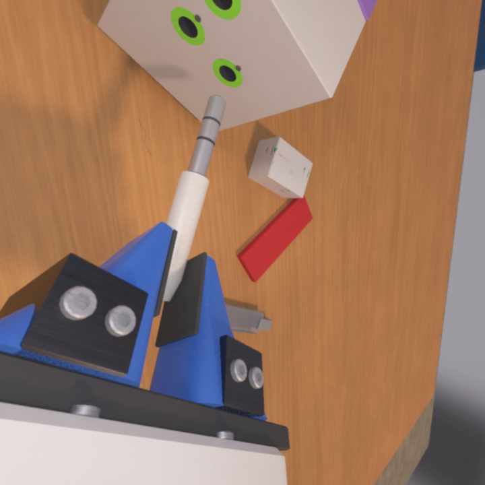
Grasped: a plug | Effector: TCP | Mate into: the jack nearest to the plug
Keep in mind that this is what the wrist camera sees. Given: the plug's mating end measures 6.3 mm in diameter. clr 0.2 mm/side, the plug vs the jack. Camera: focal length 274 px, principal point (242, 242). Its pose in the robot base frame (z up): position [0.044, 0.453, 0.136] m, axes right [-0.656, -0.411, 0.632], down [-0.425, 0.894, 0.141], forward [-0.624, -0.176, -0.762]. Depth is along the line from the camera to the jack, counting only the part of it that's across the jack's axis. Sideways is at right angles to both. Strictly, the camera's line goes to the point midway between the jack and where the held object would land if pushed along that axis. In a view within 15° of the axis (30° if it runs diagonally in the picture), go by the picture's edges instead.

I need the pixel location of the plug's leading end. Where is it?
(218, 99)
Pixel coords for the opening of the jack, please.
(227, 73)
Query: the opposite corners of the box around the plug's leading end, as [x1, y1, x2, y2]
[212, 94, 224, 103]
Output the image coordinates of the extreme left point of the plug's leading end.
(212, 96)
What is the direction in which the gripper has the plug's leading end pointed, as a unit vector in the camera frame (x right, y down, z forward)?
[0.24, -0.96, 0.16]
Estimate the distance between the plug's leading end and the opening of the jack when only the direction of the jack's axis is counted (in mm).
10.1 mm
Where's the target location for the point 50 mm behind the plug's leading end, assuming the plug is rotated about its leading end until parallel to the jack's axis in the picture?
(151, 225)
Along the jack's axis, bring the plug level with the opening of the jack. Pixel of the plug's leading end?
(230, 76)
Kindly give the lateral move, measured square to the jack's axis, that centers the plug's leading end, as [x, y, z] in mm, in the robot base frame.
[1.3, 0.0, -0.1]
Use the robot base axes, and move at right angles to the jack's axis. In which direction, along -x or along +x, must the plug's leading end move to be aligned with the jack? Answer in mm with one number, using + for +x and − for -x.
1.3
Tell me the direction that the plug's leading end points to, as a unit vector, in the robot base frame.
[0.15, -0.98, -0.10]
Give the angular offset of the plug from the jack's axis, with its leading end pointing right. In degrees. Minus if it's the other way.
-10
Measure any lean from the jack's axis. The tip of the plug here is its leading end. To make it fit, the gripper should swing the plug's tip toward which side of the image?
Right
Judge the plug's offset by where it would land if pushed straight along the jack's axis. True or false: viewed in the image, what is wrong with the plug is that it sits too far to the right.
True
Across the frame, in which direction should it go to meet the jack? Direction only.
left
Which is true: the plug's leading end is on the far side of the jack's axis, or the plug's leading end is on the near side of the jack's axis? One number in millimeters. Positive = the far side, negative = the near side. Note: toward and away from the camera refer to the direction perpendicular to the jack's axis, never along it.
0.4
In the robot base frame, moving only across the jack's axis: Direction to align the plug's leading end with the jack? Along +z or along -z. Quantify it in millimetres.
-z, 0.1 mm
